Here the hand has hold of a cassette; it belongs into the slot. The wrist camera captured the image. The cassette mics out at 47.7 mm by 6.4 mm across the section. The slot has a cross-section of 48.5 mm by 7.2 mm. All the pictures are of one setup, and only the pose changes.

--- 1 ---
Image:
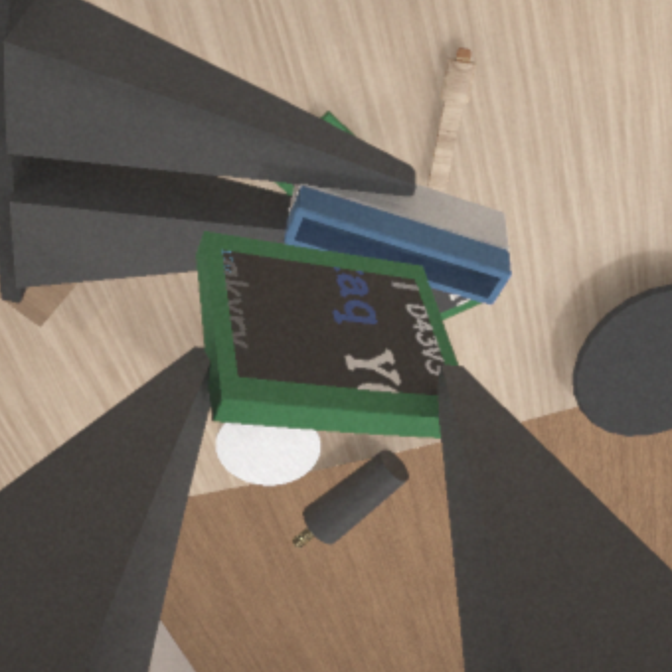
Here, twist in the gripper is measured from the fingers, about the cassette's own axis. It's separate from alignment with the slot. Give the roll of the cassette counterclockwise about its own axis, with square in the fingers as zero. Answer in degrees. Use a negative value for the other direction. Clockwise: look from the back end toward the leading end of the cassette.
-17
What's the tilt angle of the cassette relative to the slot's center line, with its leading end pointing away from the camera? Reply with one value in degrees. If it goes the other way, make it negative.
-1
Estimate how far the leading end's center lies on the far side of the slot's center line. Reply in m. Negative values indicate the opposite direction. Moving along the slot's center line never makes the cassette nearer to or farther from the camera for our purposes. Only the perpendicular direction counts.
-0.013
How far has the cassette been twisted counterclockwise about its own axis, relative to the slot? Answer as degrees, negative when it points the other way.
-2
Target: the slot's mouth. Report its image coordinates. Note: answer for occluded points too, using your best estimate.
(399,259)
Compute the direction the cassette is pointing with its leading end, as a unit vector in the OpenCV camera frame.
[-0.21, -0.64, 0.74]

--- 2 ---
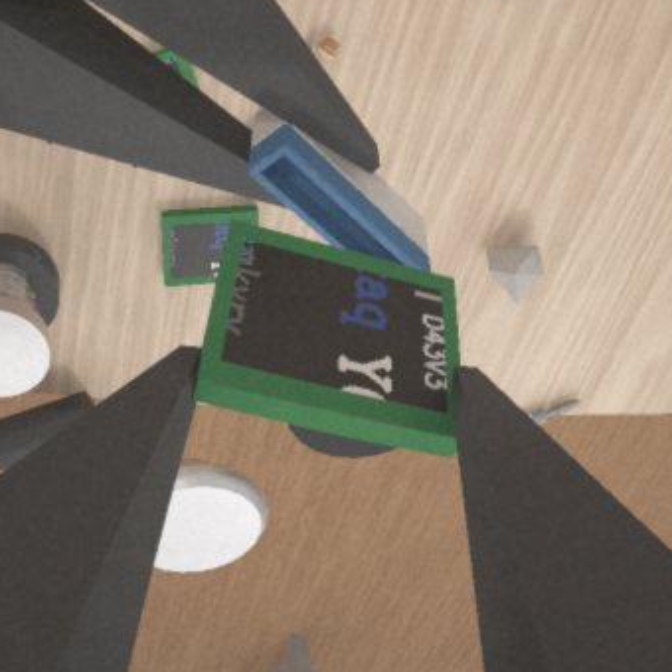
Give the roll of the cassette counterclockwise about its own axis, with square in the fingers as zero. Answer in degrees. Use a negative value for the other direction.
-14
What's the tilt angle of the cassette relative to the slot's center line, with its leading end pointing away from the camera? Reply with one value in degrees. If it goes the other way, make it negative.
0
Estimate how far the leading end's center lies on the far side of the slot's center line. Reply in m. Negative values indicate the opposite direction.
-0.007
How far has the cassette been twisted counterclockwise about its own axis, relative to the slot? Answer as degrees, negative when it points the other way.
32
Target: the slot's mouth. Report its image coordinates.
(345,229)
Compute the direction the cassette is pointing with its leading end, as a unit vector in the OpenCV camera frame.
[0.02, -0.64, 0.77]

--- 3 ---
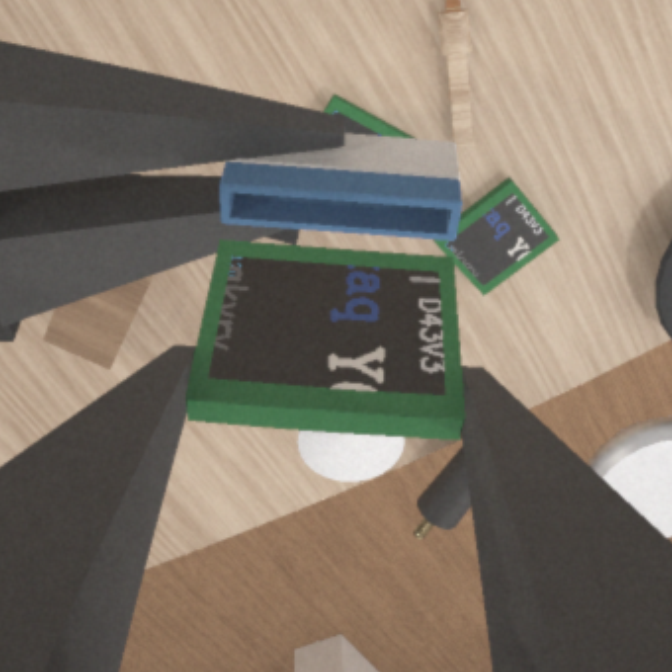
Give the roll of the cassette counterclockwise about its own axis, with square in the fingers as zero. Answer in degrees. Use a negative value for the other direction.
0
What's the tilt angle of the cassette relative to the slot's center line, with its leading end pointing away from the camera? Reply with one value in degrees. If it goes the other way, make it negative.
0
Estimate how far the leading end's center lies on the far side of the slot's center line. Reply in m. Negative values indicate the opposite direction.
0.000
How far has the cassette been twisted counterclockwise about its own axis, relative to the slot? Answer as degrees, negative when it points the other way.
0
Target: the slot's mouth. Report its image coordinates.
(339,213)
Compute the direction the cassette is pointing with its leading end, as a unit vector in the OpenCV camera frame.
[0.02, -0.64, 0.77]

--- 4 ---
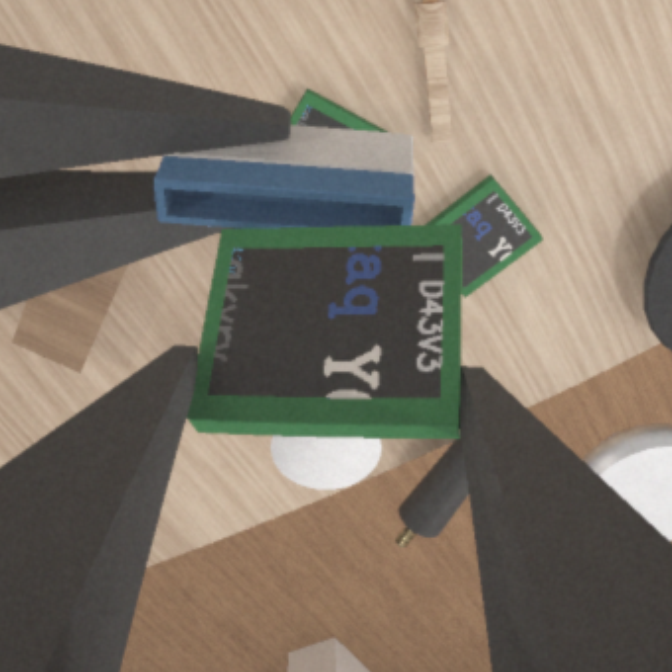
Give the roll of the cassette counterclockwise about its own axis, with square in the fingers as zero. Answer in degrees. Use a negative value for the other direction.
11
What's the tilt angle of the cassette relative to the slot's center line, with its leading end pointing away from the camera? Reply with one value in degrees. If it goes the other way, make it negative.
-15
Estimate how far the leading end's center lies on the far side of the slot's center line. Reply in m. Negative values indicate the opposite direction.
0.000
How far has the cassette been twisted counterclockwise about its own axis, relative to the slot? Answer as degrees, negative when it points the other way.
11
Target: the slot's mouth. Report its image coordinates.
(282,211)
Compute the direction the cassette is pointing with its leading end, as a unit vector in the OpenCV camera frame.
[0.06, -0.81, 0.58]

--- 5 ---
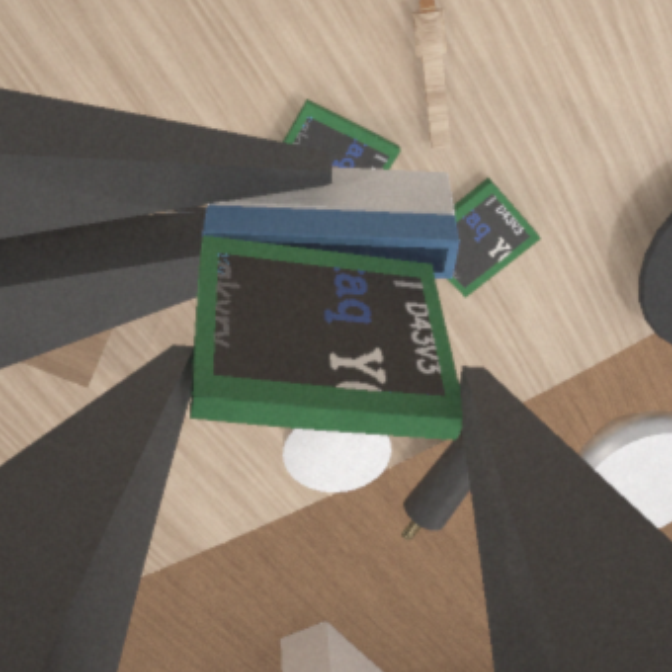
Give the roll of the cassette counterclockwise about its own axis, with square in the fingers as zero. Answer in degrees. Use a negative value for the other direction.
-9
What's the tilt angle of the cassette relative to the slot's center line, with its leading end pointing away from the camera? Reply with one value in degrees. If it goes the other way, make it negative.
3
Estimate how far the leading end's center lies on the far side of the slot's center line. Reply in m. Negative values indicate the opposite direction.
0.000
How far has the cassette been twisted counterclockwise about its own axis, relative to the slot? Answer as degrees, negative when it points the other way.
-10
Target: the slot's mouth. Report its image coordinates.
(330,256)
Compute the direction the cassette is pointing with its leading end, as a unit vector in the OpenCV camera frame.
[-0.10, -0.63, 0.77]

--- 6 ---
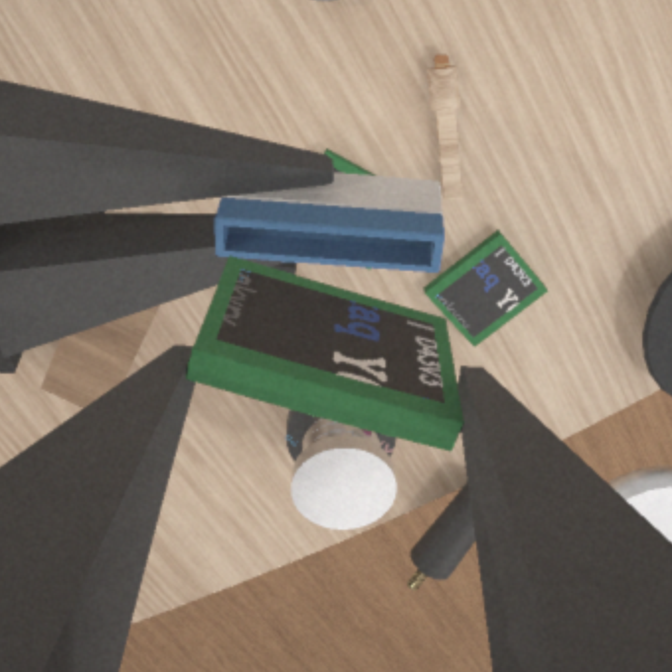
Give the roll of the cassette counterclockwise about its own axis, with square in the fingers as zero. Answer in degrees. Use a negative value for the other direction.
-13
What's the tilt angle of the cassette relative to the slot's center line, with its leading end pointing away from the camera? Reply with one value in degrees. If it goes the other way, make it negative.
16
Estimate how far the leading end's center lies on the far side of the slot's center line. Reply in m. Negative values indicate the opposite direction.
0.000
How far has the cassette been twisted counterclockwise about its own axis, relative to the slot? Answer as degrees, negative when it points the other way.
-13
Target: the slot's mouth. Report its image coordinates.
(328,246)
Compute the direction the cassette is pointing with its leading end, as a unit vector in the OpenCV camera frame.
[0.00, -0.34, 0.94]

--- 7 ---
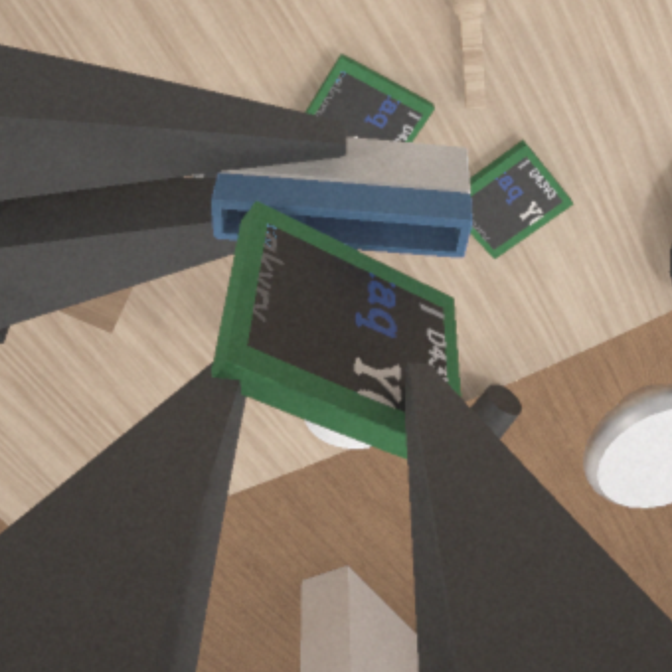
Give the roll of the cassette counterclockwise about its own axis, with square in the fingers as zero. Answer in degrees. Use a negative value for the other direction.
-28
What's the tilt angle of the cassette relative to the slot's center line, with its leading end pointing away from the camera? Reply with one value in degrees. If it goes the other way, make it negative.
5
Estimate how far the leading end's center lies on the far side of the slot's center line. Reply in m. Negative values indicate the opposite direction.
0.005
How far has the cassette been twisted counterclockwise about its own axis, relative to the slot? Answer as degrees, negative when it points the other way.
-28
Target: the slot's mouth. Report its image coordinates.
(340,230)
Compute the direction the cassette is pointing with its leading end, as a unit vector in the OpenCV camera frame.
[0.02, -0.64, 0.77]
